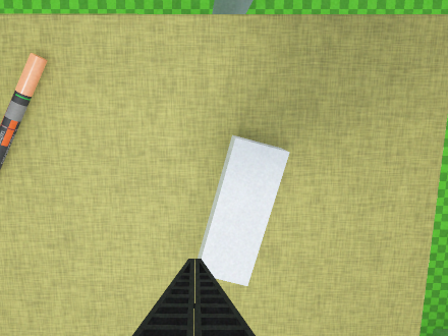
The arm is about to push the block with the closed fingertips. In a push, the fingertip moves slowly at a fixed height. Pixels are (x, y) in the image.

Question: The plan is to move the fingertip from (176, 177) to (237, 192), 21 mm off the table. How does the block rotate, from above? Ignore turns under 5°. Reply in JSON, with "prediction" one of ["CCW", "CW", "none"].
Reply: {"prediction": "CW"}
